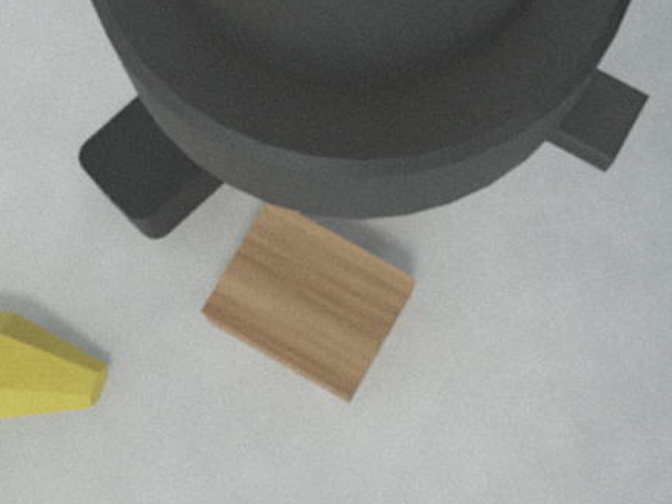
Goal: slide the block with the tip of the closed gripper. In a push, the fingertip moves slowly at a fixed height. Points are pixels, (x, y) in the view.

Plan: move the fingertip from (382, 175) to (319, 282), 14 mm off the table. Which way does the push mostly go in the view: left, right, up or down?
down

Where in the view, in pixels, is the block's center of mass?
(310, 302)

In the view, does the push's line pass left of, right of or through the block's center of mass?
Through it

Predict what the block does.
It slides along with almost no turn.
